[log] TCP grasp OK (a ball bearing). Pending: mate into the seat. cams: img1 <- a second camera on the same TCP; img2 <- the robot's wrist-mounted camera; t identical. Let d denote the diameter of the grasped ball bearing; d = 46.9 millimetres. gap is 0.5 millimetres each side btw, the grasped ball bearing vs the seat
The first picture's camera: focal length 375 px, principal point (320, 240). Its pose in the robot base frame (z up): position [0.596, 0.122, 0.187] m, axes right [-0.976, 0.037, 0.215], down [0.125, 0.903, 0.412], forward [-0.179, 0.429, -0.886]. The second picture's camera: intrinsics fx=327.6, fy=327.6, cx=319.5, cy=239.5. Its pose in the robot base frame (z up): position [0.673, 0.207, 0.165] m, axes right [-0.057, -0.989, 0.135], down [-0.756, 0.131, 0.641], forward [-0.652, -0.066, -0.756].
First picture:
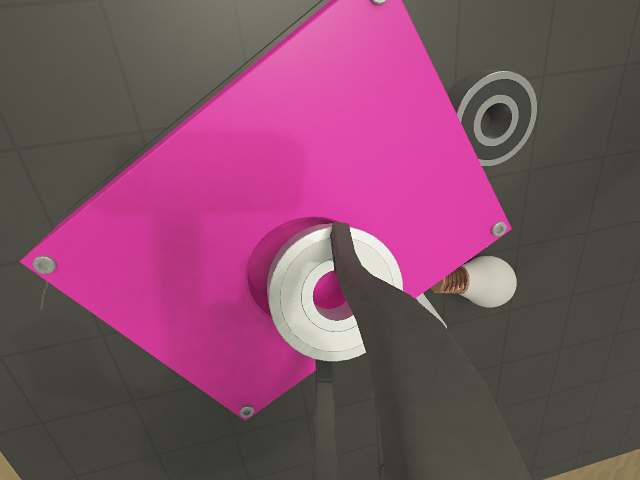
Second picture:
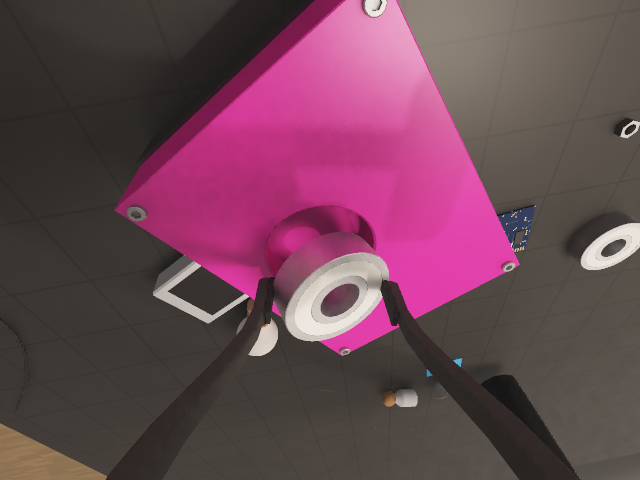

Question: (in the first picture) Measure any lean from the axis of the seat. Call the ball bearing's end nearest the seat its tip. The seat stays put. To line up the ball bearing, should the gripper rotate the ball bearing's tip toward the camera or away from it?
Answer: Rotate the tip 18° toward the camera.
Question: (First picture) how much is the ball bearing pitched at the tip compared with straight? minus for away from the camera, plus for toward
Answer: -18°
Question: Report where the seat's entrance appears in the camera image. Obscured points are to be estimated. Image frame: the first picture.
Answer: (309, 275)
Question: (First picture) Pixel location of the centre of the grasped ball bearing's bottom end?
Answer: (329, 285)
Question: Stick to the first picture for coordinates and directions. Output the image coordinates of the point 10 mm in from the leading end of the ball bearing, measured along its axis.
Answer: (335, 292)
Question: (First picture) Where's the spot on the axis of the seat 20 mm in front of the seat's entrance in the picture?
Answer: (320, 304)
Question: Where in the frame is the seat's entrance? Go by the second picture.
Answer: (321, 252)
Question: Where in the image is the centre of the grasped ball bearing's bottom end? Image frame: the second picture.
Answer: (324, 277)
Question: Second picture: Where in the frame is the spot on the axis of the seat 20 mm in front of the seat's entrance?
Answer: (328, 287)
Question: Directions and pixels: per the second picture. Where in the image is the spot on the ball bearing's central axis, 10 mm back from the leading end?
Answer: (335, 293)
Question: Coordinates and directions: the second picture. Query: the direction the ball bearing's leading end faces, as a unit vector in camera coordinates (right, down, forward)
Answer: [-0.44, -0.56, 0.70]
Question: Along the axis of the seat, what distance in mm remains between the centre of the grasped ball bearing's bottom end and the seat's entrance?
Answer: 9 mm
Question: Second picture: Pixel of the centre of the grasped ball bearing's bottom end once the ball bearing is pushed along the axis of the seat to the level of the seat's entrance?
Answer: (321, 262)
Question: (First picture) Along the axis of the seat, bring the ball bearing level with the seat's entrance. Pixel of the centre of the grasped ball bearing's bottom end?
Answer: (324, 273)
